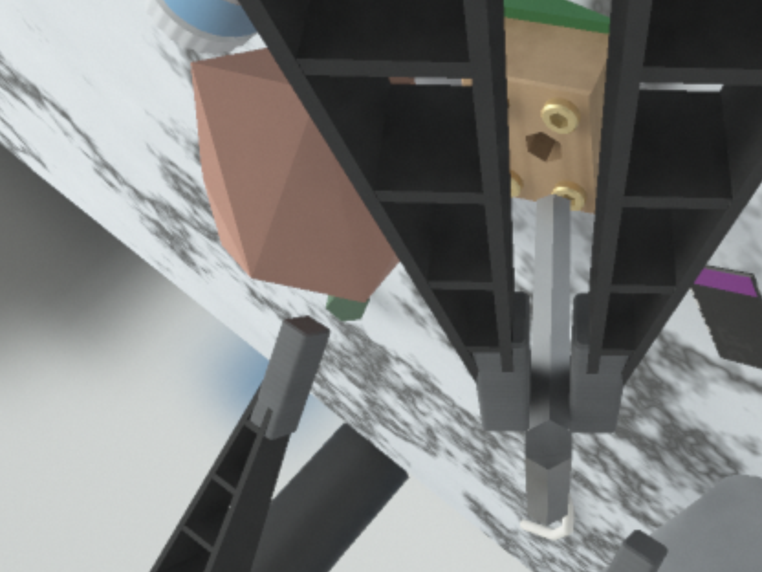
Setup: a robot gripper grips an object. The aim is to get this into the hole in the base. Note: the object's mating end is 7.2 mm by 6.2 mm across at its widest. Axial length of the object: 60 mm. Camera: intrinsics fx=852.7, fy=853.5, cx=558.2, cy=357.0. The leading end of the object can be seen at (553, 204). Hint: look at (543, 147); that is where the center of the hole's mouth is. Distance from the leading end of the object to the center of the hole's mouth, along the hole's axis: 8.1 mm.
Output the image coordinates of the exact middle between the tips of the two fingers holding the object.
(549, 408)
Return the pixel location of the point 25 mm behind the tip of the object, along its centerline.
(551, 320)
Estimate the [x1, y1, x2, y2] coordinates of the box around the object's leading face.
[538, 194, 568, 214]
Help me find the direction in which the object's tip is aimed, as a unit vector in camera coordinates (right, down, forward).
[0.01, -0.87, 0.49]
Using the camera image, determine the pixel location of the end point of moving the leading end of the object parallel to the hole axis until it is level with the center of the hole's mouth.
(567, 172)
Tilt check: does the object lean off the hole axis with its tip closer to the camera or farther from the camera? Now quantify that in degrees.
6 deg farther
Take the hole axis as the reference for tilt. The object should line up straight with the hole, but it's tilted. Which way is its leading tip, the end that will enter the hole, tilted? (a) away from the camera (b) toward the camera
a
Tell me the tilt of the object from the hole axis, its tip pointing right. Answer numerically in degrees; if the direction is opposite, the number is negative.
-17
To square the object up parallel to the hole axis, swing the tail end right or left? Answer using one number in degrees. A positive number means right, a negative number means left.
-17
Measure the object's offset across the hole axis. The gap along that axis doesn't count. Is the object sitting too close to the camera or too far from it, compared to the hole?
Too far
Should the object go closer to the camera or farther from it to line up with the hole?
Closer
